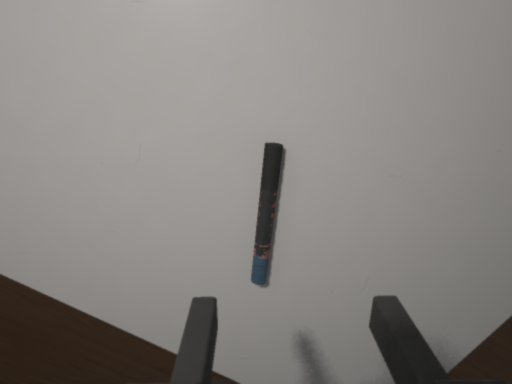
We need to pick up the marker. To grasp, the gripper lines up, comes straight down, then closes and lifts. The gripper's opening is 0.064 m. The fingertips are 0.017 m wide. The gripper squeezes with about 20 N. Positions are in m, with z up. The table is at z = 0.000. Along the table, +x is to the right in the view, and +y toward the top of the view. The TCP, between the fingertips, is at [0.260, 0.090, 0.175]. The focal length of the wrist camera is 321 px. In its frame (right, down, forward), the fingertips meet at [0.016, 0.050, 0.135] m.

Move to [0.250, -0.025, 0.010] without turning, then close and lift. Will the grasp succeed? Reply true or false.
false
